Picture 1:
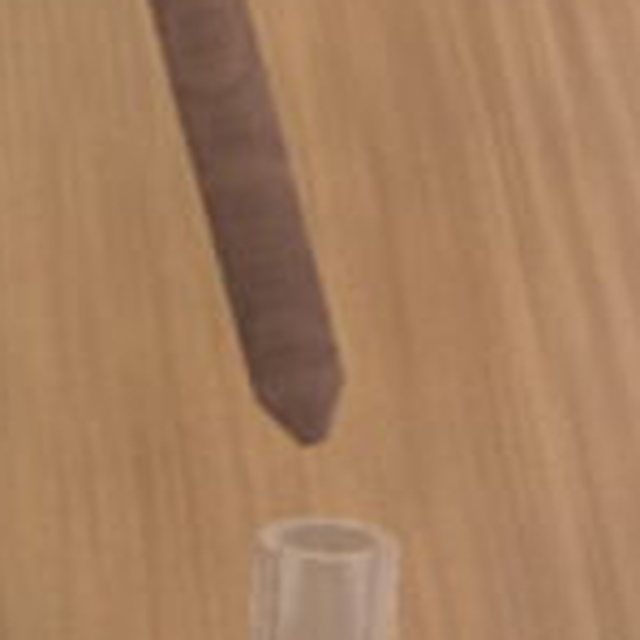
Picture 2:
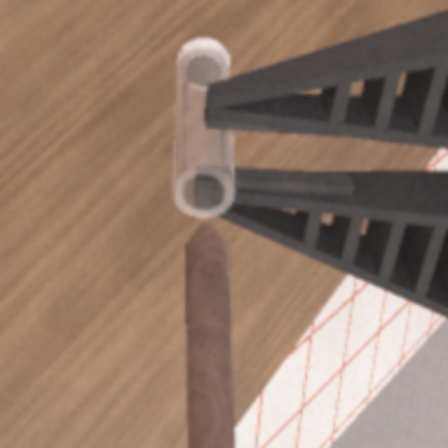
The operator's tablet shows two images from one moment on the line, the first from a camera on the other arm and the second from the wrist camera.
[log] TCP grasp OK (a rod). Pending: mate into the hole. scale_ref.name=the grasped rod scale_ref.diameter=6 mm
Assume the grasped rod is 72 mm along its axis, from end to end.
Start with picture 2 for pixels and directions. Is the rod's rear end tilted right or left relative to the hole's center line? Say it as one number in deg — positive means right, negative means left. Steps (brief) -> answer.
Leading end at [206, 226]
30 mm back along its center line: [210, 421]
If it were straight, that would be at [206, 375]
The difference has a component of 3.8 px right
At about 8.11 px/mm, that's 3.8 / 8.11 = 0.5 mm
Its rear end leans asin(0.5 / 30) = 1° that way, so its leading end points left
Answer: +1

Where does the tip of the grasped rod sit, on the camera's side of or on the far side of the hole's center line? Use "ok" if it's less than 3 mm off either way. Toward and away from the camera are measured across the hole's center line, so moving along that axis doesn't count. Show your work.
Picture 2: leading end at [206, 226], hole at [203, 192]
Picture 1: leading end at [314, 440], hole at [328, 538]
Let g be the gap along the axis, d the offset away from picture 2's camera, and s the offset to the right in picture 2
s ≈ 0.3 mm
In picture 2 it looks 4.8 mm out along the axis: 0.57 g + 0.82 d = 4.8
In picture 1 it looks 6.0 mm out along the axis: 0.96 g - 0.04 d - 0.28 s = 6.0
Solving: g = 6.4 mm, d = 1.4 mm
Answer: ok

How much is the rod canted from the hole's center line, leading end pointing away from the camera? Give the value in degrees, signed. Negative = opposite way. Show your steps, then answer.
Leading end at [206, 226]
30 mm back along its center line: [210, 421]
If it were straight, that would be at [206, 375]
The difference has a component of 54.1 px away from the camera
At about 5.73 px/mm, that's 54.1 / 5.73 = 9.4 mm
Its rear end leans asin(9.4 / 30) = 18° that way, so its leading end points towards the camera
Answer: -18
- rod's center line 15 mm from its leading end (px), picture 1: [254, 216]
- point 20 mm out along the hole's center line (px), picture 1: [349, 230]
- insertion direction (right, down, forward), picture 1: [-0.07, 0.99, 0.09]
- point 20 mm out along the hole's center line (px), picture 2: [204, 280]
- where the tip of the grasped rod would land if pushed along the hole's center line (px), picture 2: [205, 200]
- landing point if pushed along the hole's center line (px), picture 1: [307, 539]

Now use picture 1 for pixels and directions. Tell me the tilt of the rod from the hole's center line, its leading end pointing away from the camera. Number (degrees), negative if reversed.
+3

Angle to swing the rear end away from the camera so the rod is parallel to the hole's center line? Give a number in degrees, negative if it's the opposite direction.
+3
